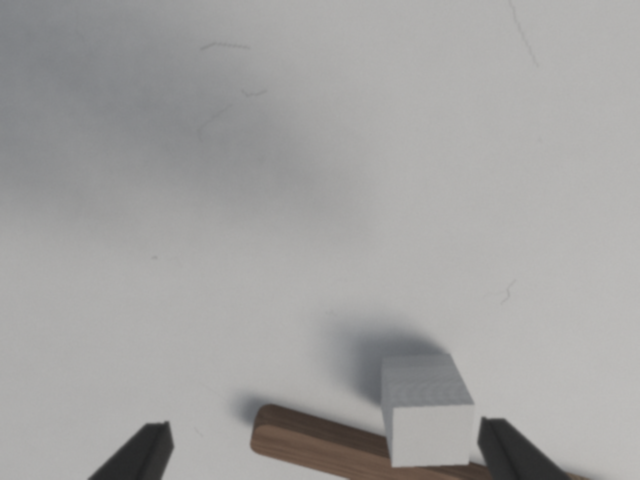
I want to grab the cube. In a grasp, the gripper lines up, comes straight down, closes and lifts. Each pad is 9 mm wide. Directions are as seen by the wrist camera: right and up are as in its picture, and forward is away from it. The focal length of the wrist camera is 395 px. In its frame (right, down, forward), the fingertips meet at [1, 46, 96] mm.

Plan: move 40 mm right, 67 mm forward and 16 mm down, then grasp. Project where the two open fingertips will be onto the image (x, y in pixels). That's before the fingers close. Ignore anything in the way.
[330, 393] and [511, 390]

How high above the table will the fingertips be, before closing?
11 mm

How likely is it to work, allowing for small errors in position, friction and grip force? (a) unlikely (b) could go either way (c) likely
c

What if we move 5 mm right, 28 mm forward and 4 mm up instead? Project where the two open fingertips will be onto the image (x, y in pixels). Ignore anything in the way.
[221, 376] and [457, 373]

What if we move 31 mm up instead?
[172, 306] and [478, 301]

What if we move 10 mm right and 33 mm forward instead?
[241, 383] and [469, 380]

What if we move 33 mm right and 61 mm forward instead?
[312, 358] and [500, 355]
